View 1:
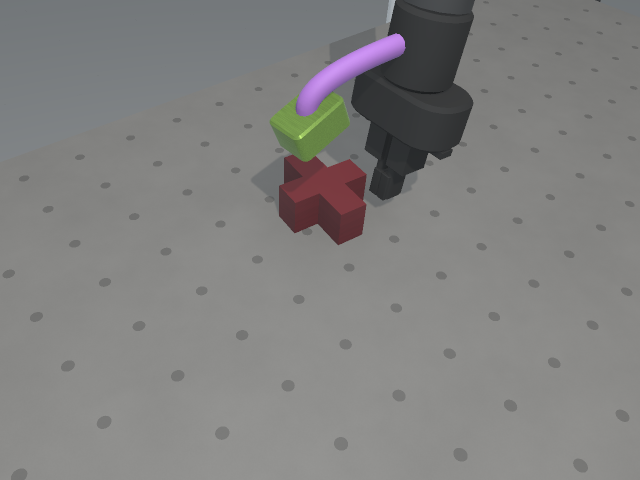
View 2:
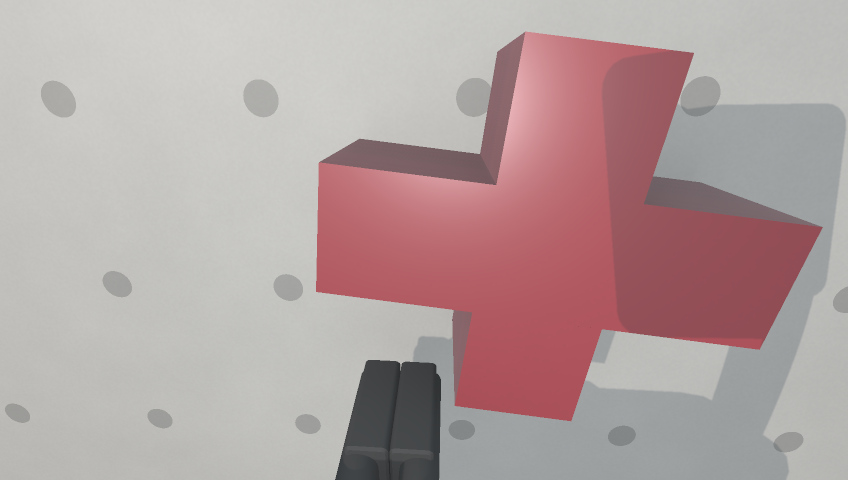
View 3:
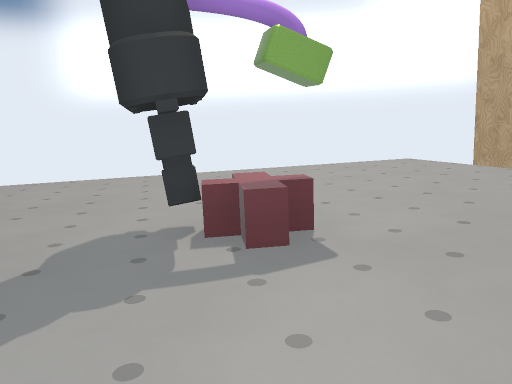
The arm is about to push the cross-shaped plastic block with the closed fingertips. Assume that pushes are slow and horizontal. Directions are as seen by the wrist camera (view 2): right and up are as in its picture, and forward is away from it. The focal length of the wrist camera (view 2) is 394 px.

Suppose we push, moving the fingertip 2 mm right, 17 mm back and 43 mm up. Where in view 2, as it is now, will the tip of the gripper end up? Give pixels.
(409, 208)

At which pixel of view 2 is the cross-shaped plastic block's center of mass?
(533, 230)

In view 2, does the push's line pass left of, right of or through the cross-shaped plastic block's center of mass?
Left of it

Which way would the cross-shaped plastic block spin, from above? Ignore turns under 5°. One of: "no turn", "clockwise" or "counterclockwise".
clockwise
